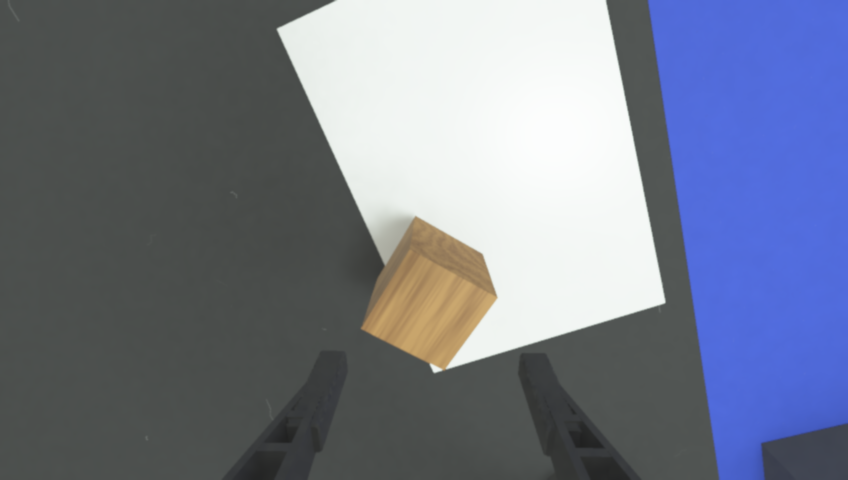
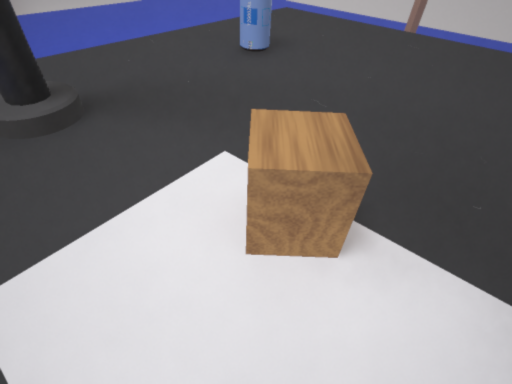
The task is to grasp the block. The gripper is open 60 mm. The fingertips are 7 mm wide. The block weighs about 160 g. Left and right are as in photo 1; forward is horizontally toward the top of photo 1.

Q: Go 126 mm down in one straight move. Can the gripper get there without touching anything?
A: Yes
